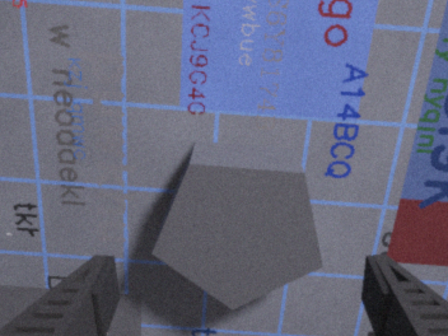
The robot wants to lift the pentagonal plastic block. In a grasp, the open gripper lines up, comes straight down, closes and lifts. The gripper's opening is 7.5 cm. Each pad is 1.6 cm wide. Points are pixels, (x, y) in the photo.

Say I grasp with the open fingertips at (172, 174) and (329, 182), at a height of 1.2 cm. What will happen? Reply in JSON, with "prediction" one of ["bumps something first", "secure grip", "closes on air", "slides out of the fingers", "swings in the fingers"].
{"prediction": "secure grip"}
